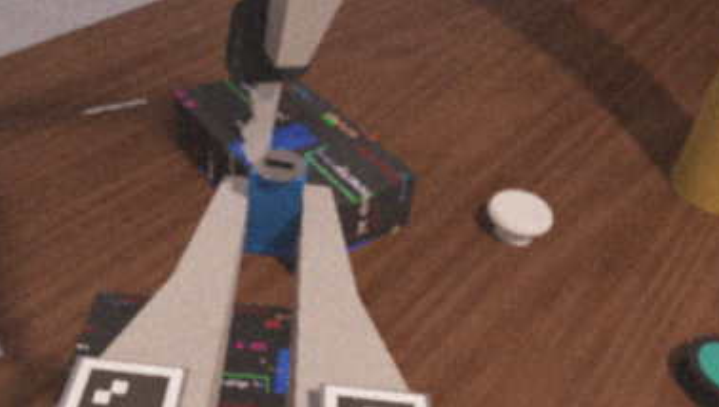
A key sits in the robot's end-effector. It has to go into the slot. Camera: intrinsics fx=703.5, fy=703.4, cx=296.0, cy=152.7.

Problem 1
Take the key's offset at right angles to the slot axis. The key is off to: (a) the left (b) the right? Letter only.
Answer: a

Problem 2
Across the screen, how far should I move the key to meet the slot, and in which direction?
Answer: 7 mm to the right

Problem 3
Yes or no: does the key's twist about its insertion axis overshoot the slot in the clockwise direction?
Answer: No

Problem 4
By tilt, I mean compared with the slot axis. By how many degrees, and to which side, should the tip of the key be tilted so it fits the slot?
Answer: 4° to the right
